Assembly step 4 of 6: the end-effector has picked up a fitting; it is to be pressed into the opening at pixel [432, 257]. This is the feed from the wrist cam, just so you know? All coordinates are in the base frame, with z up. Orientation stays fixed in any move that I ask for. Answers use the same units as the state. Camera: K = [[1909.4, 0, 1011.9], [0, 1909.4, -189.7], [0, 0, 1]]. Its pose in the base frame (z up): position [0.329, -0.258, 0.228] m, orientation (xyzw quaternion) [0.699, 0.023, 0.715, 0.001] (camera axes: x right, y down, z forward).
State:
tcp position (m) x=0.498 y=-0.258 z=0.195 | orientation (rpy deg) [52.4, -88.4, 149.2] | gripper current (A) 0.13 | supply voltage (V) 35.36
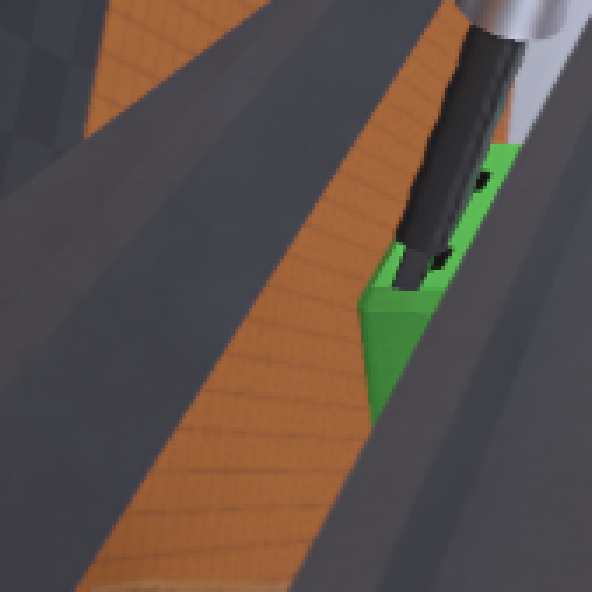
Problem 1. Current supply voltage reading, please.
35.36 V
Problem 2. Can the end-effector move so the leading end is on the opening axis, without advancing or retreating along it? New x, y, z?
x=0.506 y=-0.255 z=0.195
